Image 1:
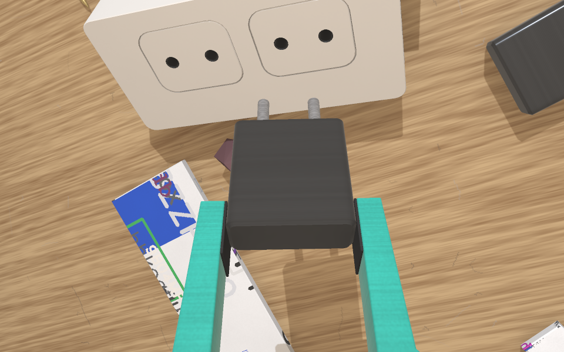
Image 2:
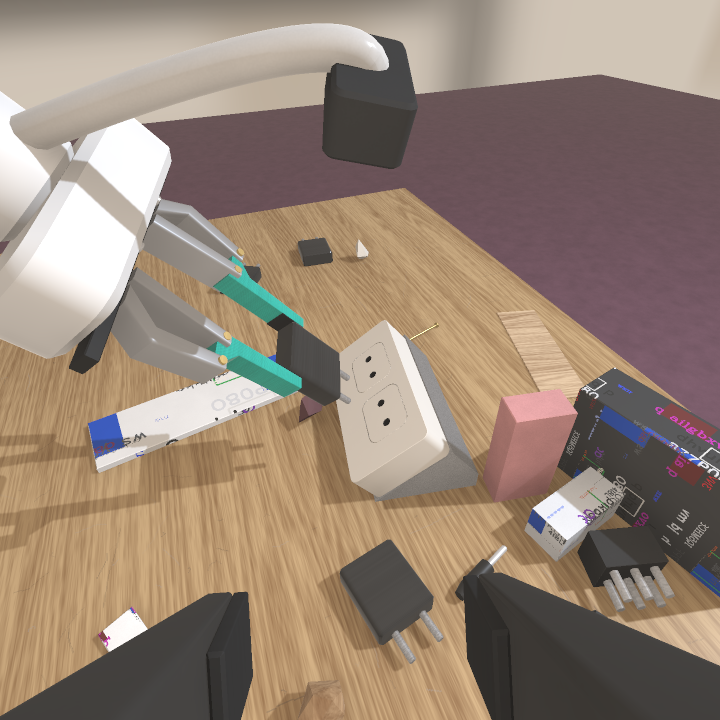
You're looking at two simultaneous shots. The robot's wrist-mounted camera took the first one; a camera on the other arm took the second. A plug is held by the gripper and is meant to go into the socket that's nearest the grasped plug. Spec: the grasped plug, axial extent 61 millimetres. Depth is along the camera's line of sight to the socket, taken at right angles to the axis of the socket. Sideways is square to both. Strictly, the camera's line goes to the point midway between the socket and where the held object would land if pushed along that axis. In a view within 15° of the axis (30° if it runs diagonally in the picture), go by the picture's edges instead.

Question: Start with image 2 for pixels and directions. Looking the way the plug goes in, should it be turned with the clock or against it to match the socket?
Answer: Against it
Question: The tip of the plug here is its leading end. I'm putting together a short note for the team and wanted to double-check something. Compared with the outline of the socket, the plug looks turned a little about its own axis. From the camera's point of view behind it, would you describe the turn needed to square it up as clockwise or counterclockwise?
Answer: Counterclockwise
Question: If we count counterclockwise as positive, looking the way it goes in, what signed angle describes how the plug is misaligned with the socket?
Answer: -13°
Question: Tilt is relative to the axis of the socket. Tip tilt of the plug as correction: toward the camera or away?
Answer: As correction, the tip should be tilted 4° toward the camera.
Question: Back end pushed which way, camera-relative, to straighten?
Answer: Away from the camera.
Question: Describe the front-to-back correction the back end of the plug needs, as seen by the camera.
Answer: Leaning away from the camera
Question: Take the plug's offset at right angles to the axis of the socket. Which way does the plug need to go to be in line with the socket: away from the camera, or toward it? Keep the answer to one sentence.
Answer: It needs to go toward the camera.
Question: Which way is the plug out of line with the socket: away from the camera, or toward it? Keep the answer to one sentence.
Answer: It is out of line away from the camera.
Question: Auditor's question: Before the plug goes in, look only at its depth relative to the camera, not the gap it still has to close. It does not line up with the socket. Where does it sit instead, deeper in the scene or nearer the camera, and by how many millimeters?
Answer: Deeper in the scene, 6.7 mm
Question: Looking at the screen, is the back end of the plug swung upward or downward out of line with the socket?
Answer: downward
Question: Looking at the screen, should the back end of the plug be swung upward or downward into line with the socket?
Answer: upward
